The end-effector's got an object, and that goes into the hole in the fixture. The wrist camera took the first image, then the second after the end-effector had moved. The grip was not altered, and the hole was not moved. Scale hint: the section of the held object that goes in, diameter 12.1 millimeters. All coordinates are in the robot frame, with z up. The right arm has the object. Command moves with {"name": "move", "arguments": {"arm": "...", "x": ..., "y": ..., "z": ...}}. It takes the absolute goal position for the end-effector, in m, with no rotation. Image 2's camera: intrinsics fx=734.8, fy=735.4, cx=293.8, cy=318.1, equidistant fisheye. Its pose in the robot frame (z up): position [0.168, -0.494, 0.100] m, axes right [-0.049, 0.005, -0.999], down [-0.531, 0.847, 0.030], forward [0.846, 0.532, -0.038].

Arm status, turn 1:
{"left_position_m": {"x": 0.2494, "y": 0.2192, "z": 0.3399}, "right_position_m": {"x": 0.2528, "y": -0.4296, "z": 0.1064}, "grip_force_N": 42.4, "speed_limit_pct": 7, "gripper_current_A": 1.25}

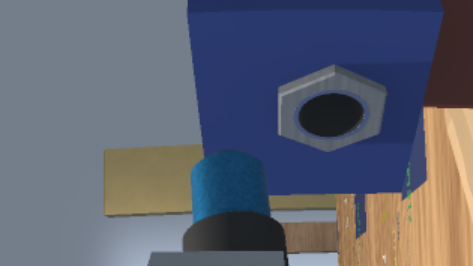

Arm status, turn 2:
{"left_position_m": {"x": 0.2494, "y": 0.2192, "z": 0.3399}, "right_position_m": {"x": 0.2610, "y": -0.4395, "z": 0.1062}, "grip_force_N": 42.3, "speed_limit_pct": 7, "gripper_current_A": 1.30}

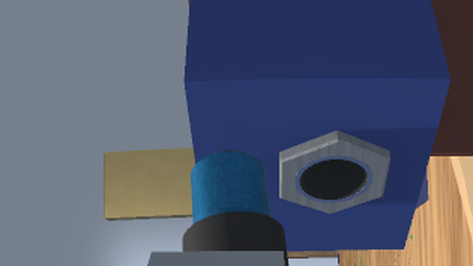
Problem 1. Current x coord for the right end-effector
0.2610 m
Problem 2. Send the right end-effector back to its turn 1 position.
{"name": "move", "arguments": {"arm": "right", "x": 0.2528, "y": -0.4296, "z": 0.1064}}
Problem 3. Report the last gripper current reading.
1.30 A
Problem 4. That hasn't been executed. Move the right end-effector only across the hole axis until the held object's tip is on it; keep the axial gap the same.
{"name": "move", "arguments": {"arm": "right", "x": 0.2680, "y": -0.4282, "z": 0.0876}}
